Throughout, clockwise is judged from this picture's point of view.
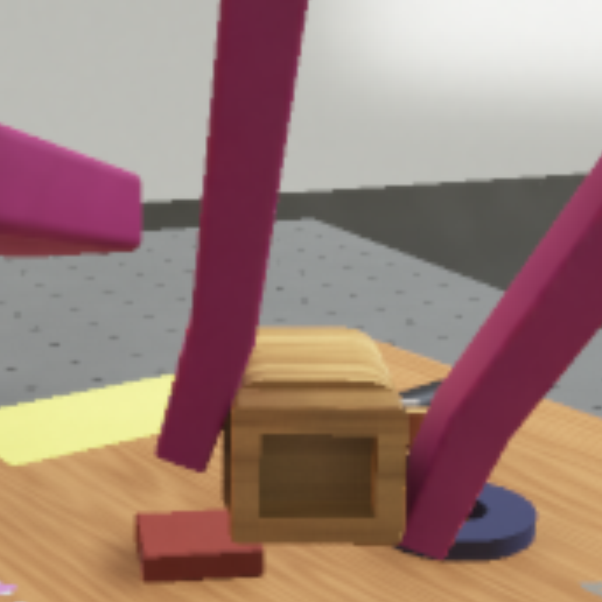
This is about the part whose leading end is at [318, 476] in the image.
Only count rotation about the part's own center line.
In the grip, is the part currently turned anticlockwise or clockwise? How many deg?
anticlockwise, 20.3°
